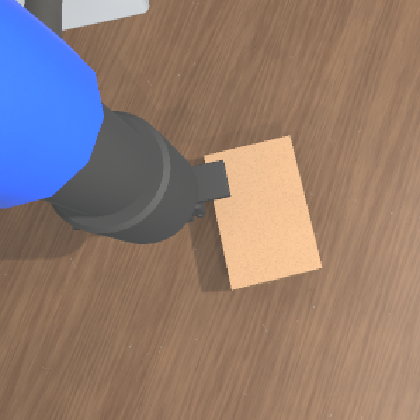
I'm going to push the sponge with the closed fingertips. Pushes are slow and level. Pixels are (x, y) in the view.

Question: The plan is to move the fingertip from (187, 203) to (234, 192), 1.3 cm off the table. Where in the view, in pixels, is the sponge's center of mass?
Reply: (263, 213)

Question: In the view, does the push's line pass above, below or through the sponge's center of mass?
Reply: Above it

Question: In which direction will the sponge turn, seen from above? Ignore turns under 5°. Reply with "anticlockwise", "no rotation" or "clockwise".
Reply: clockwise
